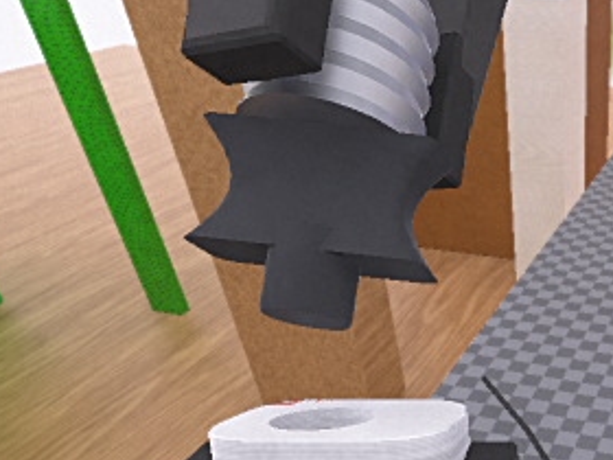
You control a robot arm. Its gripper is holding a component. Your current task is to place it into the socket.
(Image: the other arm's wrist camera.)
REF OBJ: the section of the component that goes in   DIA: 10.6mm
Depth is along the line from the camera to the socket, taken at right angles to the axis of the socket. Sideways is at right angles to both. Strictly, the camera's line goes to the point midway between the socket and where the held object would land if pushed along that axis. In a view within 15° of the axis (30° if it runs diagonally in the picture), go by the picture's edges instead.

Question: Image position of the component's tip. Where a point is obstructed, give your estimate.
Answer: x=306, y=320
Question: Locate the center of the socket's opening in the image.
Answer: x=323, y=418
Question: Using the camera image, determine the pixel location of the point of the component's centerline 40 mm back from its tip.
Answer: x=352, y=14
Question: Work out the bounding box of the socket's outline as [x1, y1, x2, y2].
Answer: [267, 407, 375, 430]
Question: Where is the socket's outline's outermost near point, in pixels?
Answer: x=324, y=429
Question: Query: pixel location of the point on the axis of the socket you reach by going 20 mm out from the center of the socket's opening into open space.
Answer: x=305, y=246
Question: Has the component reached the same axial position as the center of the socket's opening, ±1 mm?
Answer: No
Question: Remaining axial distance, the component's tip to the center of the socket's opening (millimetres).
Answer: 11.3 mm
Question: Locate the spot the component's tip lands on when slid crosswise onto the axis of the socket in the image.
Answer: x=313, y=323
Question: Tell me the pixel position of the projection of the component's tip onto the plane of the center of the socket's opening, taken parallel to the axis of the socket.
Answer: x=315, y=410
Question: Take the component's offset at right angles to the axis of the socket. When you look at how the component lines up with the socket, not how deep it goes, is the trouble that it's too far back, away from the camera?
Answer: Yes
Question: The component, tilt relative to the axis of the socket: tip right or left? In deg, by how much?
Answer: Left, 13 degrees
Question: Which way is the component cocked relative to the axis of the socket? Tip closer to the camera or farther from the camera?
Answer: Closer
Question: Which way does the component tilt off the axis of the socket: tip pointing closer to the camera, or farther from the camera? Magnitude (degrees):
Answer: Closer, 15 degrees
